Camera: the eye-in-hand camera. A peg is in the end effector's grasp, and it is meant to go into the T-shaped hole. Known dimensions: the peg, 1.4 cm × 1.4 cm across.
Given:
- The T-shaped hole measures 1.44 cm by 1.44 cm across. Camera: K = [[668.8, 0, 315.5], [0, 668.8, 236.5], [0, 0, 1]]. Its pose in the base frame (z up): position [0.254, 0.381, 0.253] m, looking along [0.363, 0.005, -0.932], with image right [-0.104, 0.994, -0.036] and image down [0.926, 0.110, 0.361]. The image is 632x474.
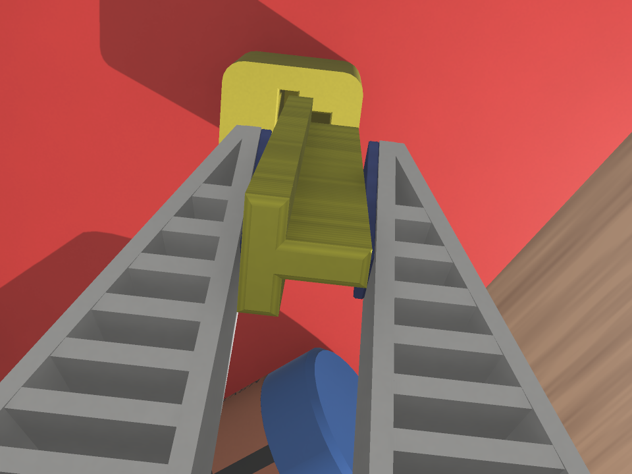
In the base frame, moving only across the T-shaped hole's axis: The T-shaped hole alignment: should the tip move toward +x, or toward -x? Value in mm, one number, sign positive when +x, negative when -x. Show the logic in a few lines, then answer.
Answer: Move to the right ≈ -6.3 mm, along [-0.10, 0.99, 0.00]
Move toward the bottom of the picture ≈ 7.1 mm, along [0.99, 0.10, 0.00]
x: -6.3 × -0.1 + 7.1 × 0.99 = 7.7 mm
Answer: 7.7
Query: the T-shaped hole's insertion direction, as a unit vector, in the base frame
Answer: [0.00, 0.00, -1.00]
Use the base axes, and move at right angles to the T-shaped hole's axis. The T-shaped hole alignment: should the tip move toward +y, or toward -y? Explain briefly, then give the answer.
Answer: Move to the right ≈ -6.3 mm, along [-0.10, 0.99, 0.00]
Move toward the bottom of the picture ≈ 7.1 mm, along [0.99, 0.10, 0.00]
y: -6.3 × 0.99 + 7.1 × 0.1 = -5.5 mm
Answer: -y
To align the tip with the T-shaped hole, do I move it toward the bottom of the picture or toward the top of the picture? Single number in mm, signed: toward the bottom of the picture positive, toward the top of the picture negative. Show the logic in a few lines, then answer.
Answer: Tip at (321, 134), T-shaped hole at (303, 119)
Gap along the axis ≈ 50.0 mm
Pushed straight in, it lands at (326, 93)
Its miss has a component of 26.5 px toward the top of the picture
Scale that way ≈ 3.74 px/mm
Offset = 26.5 / 3.74 = 7.1 mm
Answer: 7.1
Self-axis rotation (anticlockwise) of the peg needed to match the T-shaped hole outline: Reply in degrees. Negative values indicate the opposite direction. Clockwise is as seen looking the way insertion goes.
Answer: 0
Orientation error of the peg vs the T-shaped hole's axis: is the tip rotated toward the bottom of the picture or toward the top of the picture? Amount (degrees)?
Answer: 0 degrees
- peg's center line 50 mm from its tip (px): (310, 220)
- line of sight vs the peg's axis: 13 degrees
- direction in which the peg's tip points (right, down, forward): [0.04, -0.36, 0.93]
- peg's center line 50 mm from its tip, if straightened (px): (310, 220)
